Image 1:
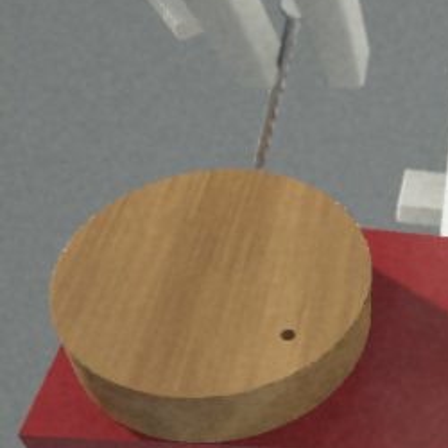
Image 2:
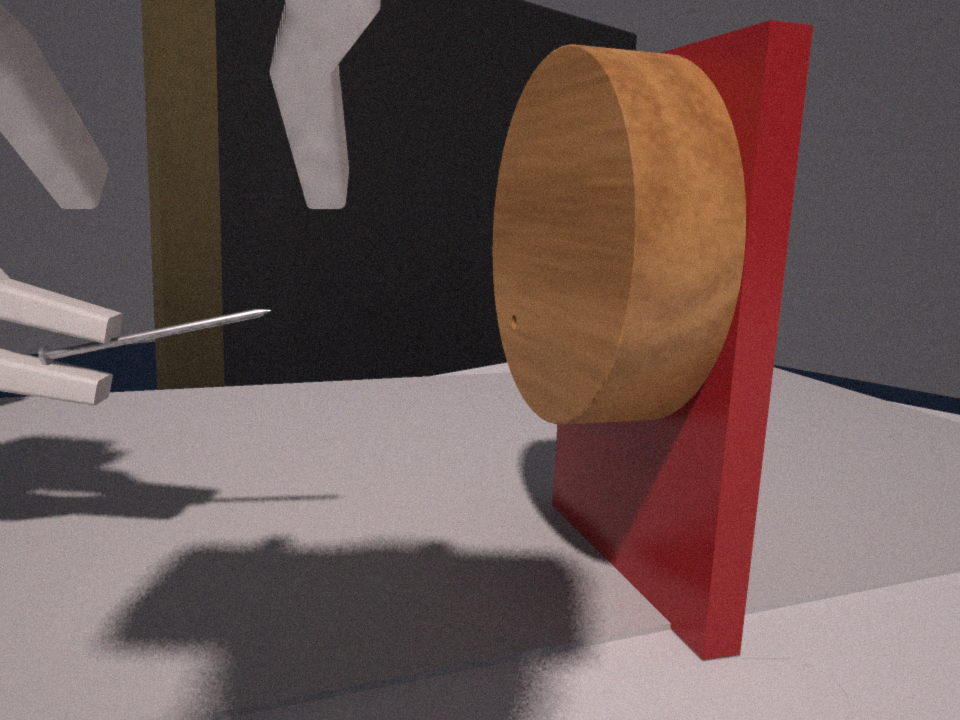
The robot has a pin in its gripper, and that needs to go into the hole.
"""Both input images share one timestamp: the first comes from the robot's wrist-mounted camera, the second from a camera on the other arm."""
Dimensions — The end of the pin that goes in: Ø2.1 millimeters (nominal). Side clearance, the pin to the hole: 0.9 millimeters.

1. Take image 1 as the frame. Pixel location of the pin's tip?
[257, 170]

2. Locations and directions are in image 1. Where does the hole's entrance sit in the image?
[287, 334]

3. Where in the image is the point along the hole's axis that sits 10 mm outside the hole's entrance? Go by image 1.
[285, 313]

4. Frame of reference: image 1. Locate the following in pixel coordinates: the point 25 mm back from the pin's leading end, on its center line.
[271, 109]

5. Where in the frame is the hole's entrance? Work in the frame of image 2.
[514, 321]

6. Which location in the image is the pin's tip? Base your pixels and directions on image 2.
[270, 310]

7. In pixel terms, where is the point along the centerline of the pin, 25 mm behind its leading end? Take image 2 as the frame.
[168, 331]

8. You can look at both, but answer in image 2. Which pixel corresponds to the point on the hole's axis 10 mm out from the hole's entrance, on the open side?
[477, 322]

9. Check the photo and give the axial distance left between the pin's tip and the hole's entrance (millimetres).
61.8

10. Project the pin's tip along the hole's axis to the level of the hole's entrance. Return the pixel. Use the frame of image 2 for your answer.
[515, 309]

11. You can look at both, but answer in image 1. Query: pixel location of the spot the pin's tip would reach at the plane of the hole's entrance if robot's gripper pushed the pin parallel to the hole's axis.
[275, 332]

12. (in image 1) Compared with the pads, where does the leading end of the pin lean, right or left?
left

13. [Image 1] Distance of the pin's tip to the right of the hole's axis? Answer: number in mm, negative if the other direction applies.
-3.1

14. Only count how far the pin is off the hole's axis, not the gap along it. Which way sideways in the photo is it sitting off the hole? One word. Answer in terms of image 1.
left

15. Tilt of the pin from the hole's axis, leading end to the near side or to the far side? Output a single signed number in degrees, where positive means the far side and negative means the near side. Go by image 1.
19

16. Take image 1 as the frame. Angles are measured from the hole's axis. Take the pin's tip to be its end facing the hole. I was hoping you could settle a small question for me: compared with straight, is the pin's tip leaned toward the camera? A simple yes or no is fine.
No

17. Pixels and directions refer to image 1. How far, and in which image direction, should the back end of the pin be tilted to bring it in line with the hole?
9° to the left

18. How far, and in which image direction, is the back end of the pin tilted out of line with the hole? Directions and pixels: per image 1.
9° to the right

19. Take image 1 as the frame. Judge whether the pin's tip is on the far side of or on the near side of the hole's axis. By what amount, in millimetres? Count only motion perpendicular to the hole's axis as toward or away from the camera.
1.2 mm to the far side

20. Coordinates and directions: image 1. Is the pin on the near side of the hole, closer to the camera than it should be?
No
